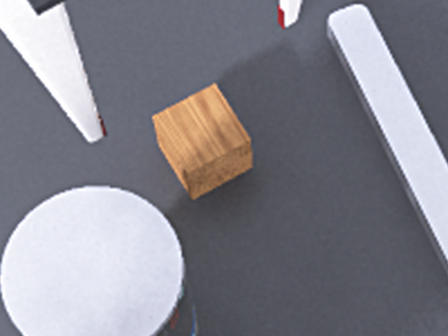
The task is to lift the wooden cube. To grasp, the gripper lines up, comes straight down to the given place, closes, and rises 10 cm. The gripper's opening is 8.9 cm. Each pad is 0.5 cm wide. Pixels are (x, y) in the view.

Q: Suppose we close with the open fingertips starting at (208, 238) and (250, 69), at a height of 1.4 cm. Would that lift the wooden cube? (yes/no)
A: no
